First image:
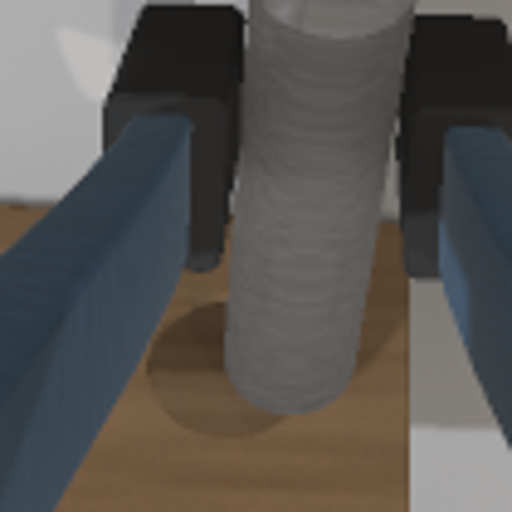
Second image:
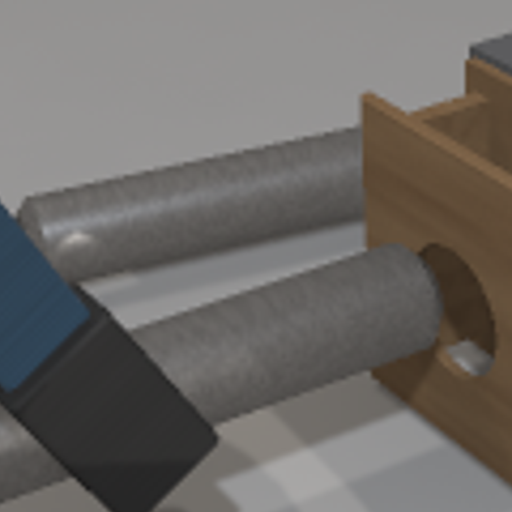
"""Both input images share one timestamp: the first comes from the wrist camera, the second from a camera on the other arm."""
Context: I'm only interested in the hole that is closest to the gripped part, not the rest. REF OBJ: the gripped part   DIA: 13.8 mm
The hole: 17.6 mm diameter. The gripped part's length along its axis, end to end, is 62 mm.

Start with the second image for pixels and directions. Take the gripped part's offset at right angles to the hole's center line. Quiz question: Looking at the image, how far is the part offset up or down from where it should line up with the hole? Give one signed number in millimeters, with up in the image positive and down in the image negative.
+3.8 mm
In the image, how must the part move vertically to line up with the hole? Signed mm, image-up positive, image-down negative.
-3.8 mm
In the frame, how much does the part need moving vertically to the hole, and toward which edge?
3.8 mm, toward the bottom edge
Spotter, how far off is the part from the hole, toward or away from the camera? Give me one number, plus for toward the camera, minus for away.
-4.9 mm
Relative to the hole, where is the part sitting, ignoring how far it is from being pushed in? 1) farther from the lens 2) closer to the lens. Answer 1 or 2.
1
